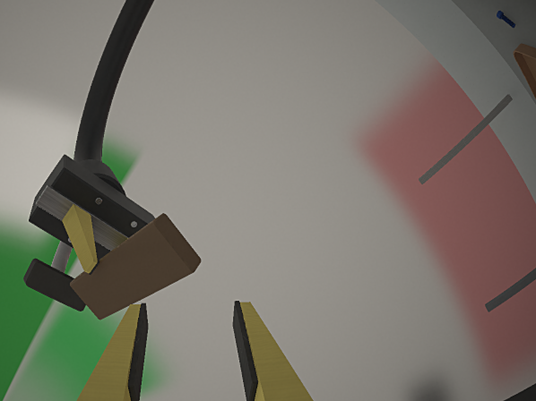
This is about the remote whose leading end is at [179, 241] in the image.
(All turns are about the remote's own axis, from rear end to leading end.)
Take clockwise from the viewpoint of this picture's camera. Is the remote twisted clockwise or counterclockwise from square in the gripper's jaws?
clockwise
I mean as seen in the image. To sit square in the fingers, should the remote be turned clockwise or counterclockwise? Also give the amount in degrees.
27 degrees counterclockwise
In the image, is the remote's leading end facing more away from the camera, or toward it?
toward
